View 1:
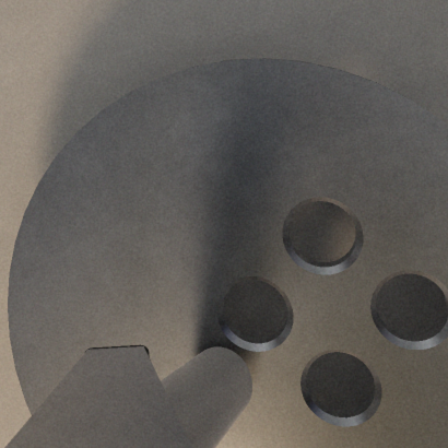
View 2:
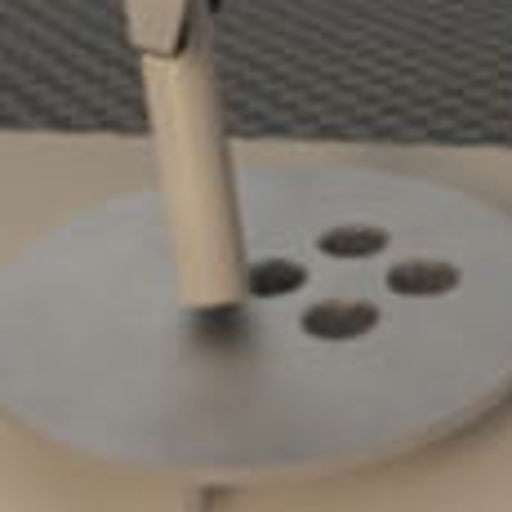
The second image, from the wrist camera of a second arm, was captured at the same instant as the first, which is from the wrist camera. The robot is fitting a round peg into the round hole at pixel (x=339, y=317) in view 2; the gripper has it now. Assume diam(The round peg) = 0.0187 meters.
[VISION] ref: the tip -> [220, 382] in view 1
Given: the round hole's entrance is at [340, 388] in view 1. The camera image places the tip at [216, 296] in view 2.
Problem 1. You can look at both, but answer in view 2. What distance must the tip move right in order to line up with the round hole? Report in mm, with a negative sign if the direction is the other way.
31.8
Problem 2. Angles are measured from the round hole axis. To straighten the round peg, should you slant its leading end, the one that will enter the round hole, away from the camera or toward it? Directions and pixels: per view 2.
away
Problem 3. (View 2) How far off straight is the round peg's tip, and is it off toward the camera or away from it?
18°, toward the camera
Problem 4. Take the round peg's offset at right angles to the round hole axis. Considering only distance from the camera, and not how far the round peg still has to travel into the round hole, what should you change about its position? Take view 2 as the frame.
Move it closer to the camera
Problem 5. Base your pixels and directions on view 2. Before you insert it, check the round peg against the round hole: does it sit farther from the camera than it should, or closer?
Farther
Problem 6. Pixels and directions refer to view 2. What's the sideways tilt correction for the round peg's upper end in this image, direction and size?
Right, 2°
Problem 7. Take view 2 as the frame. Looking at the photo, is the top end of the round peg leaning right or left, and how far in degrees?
Left, 2°
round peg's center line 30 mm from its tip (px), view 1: [189, 412]
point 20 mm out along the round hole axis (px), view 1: [346, 433]
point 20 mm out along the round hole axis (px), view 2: [334, 252]
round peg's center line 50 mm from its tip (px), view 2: [187, 110]
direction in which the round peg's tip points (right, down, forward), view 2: [0.10, 0.97, 0.24]
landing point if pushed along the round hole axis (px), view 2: [218, 310]
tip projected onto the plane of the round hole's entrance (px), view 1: [222, 374]
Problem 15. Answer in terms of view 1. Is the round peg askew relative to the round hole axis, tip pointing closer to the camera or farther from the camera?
farther
